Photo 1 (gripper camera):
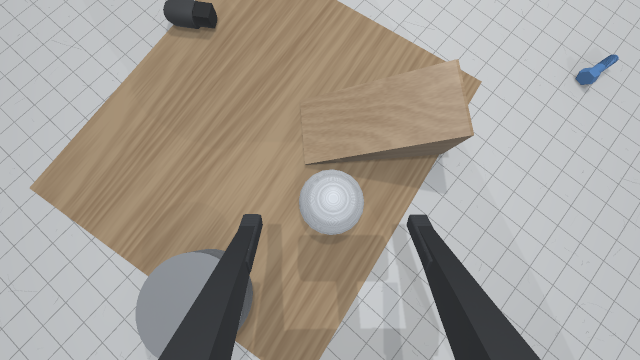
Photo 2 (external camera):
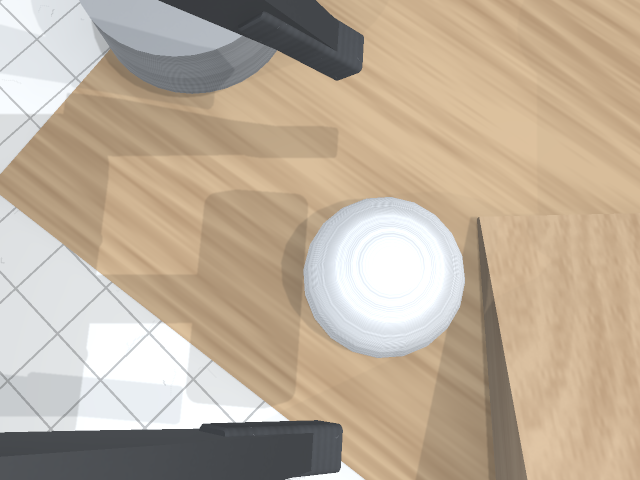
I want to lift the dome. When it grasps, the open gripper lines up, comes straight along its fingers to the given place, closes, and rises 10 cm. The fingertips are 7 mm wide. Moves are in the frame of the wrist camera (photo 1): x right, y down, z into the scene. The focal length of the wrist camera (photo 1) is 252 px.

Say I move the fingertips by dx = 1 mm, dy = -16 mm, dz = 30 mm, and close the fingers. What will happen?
It slips out of the fingers as they lift.
